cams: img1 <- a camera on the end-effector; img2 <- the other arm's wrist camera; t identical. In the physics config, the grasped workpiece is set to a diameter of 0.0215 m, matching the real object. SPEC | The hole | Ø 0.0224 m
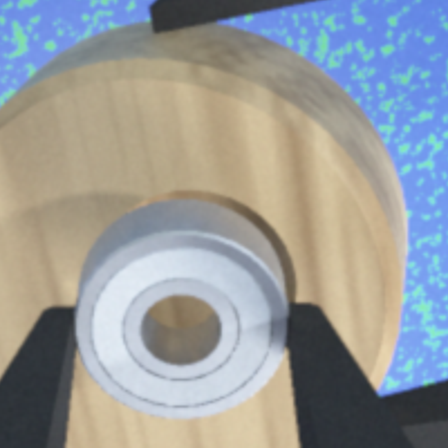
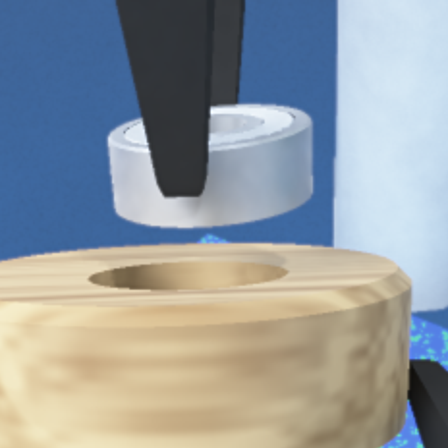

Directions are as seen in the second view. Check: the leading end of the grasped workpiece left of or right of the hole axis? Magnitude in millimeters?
right, 2.9 mm

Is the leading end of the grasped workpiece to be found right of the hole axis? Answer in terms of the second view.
yes

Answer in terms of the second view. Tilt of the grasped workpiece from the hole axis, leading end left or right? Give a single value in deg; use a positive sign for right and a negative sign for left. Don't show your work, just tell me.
2.7

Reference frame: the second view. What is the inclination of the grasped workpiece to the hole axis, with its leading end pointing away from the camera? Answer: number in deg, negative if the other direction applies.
11.2
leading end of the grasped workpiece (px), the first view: x=180, y=294
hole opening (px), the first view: x=195, y=284
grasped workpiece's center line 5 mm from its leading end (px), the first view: x=180, y=317
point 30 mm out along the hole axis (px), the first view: x=134, y=430
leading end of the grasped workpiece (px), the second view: x=212, y=197
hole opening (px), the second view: x=187, y=274
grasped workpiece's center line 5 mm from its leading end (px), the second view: x=209, y=151
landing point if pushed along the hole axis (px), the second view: x=213, y=274
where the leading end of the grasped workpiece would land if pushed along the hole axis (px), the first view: x=195, y=260

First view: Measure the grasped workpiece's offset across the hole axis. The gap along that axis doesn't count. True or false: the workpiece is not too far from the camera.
True

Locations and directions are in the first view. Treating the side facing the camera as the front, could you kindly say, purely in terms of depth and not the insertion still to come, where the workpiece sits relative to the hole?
In front of it

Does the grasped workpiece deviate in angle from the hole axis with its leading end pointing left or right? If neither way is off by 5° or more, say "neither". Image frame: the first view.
left

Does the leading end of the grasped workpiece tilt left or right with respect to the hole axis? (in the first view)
left
